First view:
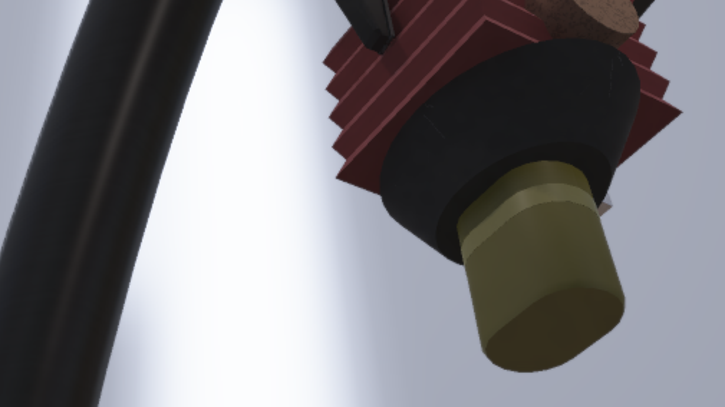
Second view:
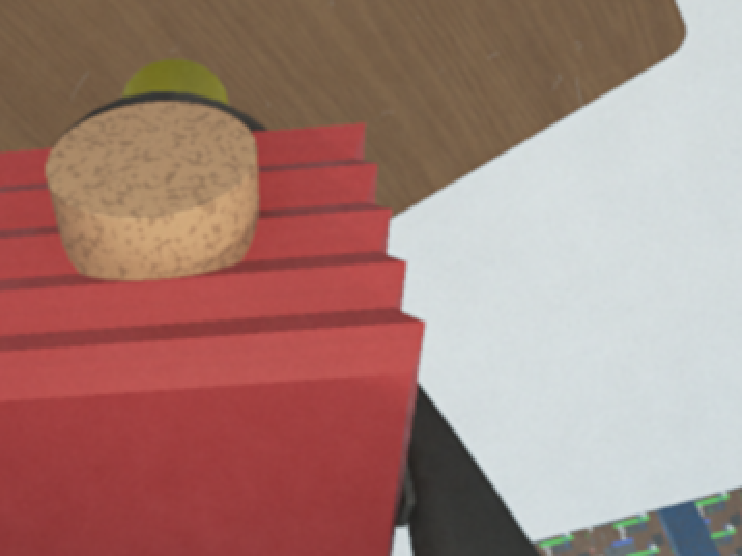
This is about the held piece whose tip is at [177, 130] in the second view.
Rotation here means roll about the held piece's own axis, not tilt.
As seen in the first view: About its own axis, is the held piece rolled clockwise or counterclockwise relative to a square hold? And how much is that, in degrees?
6 degrees clockwise
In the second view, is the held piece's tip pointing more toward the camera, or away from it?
Away
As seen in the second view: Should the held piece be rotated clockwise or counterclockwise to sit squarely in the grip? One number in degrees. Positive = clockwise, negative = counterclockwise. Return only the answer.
6
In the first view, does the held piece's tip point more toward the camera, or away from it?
Toward
